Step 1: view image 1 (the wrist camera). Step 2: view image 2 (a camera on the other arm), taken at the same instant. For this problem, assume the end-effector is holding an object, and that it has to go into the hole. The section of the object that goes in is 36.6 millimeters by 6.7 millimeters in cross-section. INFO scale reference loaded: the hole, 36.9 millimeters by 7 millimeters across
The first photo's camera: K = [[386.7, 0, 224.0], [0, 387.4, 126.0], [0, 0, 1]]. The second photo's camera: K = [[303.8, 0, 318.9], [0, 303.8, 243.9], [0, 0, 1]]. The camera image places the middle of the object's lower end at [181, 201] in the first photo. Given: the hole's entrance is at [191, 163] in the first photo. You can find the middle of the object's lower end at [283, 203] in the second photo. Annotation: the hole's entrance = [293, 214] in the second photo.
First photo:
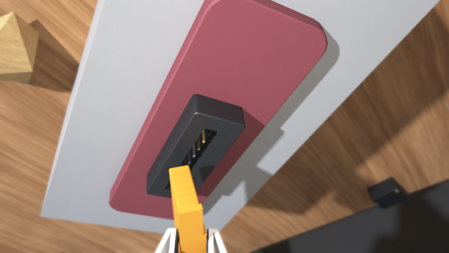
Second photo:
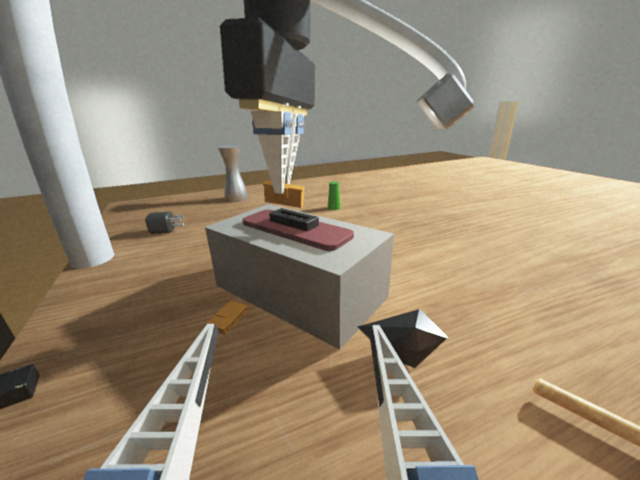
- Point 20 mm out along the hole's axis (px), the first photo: [194, 213]
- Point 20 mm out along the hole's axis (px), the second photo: [291, 194]
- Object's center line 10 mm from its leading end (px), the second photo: [283, 194]
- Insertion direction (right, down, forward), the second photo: [0.03, 0.90, 0.43]
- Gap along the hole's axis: 9.2 mm
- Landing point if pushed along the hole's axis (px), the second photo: [284, 212]
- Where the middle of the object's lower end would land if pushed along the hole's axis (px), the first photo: [181, 180]

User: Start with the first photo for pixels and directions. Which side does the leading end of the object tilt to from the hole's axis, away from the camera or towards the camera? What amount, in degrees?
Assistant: 7° away

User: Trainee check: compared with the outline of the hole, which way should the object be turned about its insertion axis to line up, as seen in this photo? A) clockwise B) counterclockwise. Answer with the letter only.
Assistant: A

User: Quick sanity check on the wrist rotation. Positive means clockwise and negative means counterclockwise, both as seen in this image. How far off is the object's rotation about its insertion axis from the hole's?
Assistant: -24°

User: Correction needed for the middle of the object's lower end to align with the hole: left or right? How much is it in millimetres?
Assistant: 4.0 mm right

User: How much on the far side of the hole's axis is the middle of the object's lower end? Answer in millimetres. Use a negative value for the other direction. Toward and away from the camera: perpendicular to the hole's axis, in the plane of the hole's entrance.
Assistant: 10.1

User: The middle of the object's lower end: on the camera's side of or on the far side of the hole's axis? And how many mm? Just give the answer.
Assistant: 10.1 mm to the far side

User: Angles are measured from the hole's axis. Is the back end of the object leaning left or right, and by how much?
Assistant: Right, 9°

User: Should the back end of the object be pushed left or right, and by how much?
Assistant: Left, 9°

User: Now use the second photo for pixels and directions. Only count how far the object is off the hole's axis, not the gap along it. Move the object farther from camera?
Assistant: No

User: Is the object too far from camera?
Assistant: Yes
